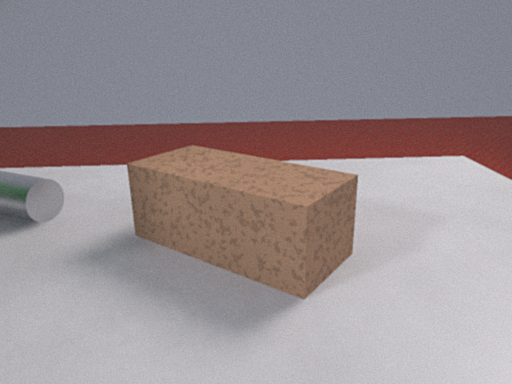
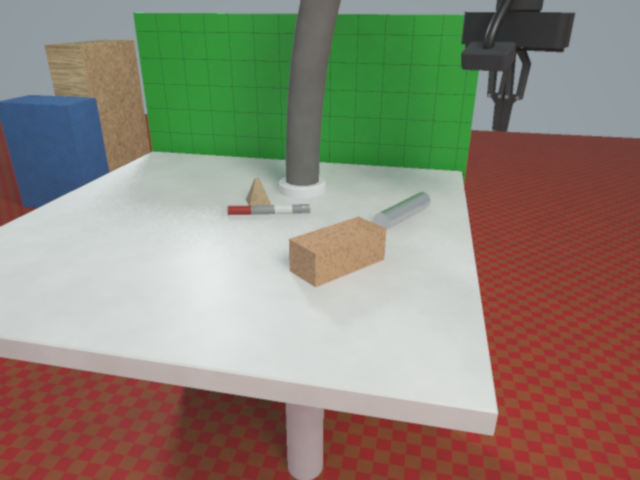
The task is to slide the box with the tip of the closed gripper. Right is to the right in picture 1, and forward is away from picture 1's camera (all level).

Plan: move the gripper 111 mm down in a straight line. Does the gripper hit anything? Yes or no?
No
